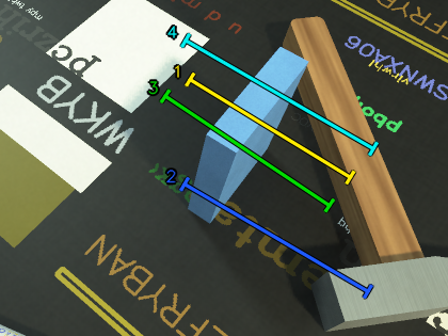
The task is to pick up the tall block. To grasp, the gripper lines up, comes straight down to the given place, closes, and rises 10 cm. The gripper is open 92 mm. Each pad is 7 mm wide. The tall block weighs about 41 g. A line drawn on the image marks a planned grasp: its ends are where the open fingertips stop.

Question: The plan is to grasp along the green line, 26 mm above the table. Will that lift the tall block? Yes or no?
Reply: Yes
